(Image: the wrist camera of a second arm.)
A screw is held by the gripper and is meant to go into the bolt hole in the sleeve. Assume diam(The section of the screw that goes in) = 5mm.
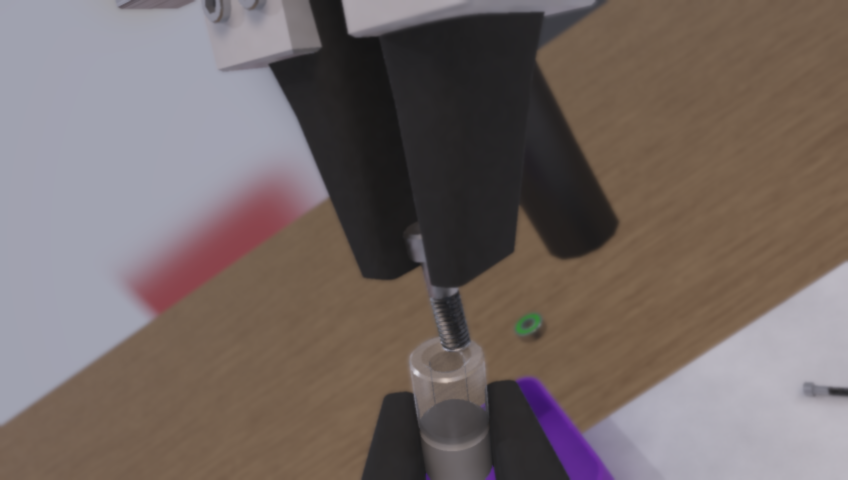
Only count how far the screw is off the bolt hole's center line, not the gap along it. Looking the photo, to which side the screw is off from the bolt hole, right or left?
Right
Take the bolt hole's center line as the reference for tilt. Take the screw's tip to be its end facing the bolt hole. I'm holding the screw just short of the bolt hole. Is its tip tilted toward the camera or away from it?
Toward the camera.
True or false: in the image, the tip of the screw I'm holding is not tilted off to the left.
True
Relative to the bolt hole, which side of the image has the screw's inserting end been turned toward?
Right
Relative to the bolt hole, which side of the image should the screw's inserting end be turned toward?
Left
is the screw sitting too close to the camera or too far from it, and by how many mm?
too far from the camera, 2 mm
